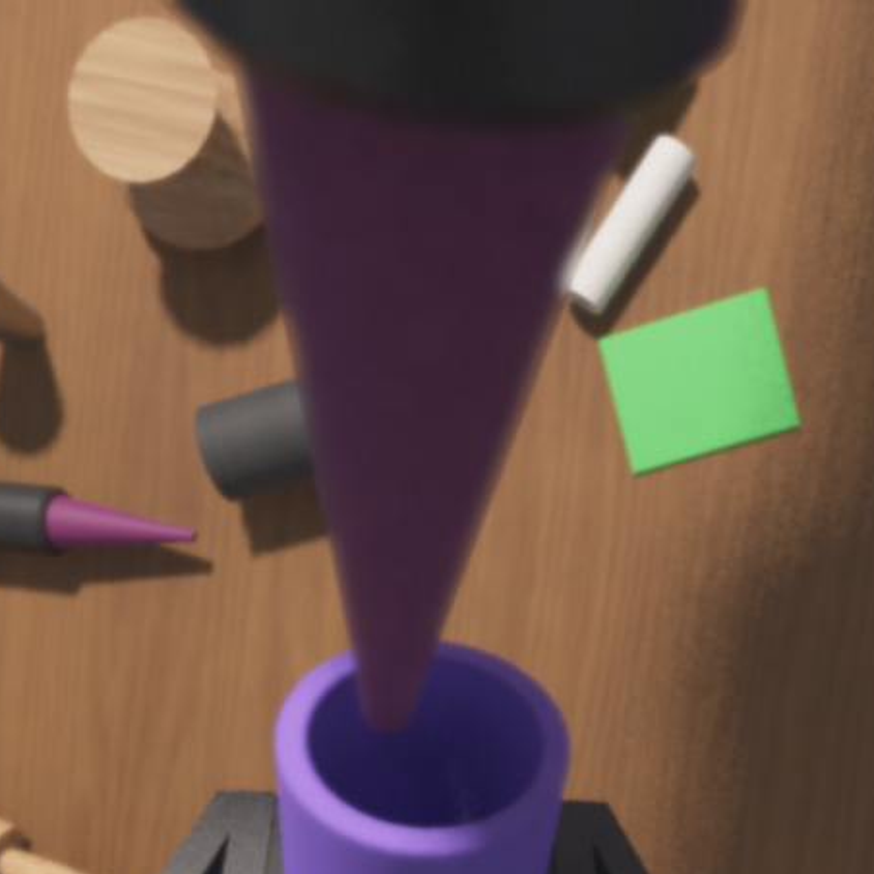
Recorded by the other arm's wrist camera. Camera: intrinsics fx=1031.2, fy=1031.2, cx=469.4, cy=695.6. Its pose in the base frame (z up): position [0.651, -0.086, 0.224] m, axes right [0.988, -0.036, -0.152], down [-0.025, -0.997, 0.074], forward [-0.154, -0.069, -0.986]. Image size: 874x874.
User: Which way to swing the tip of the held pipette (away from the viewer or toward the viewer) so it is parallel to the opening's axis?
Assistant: toward

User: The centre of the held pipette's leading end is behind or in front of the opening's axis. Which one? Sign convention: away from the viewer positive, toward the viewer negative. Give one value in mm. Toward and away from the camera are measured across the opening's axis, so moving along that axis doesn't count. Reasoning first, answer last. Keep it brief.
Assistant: Tip at (387, 714), opening at (425, 735)
Gap along the axis ≈ 0.8 mm
Pushed straight in, it lands at (387, 724)
Its miss has a component of 8.4 px away from the viewer
Scale that way ≈ 13.91 px/mm
Offset = 8.4 / 13.91 = 0.6 mm
So: +0.6

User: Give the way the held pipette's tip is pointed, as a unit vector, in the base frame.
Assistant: [-0.24, -0.66, -0.71]

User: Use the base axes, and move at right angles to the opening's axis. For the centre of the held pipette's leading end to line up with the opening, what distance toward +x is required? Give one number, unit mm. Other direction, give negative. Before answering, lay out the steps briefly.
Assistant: Move to the right ≈ 2.0 mm, along [0.97, -0.10, -0.21]
Move away from the viewer ≈ -0.6 mm, along [-0.10, 0.64, -0.76]
x: 2.0 × 0.97 + -0.6 × -0.1 = 2.0 mm
So: +2.0

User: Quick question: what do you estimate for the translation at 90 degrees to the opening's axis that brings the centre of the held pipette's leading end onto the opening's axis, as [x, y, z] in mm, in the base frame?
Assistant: [2.0, -0.6, 0.0]

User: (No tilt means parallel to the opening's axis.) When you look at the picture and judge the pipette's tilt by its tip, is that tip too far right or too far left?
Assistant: The tip is too far left.

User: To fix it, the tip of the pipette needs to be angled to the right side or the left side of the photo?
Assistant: It needs to be angled to the right side.

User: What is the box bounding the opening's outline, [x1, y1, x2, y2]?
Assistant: [303, 655, 544, 829]

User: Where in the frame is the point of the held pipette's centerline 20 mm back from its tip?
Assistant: (413, 382)

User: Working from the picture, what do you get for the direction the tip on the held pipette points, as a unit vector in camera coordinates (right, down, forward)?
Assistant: [-0.11, 0.61, 0.78]

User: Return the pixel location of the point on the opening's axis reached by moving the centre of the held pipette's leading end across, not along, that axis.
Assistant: (425, 724)
